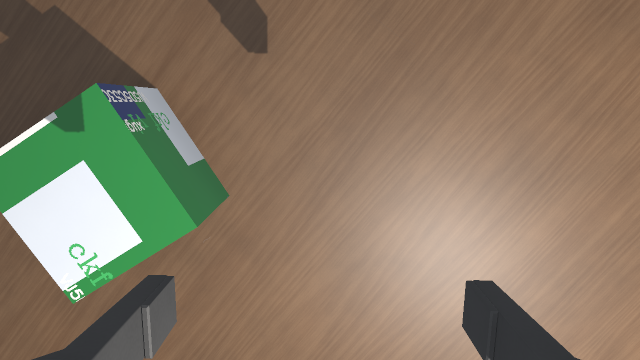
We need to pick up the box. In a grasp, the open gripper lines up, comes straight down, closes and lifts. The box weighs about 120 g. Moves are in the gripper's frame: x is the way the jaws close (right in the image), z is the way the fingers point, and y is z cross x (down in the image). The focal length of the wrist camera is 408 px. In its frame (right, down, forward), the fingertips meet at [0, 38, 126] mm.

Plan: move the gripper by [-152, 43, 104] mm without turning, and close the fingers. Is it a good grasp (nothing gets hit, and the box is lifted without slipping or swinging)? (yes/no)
no

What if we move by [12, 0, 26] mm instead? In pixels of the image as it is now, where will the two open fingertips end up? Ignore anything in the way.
[232, 266] and [472, 270]

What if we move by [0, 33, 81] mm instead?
[234, 285] and [405, 288]

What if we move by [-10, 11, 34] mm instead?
[183, 283] and [407, 287]

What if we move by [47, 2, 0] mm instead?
[328, 308] and [615, 312]

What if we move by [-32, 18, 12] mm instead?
[98, 328] and [354, 332]

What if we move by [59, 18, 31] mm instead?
[356, 306] and [583, 309]
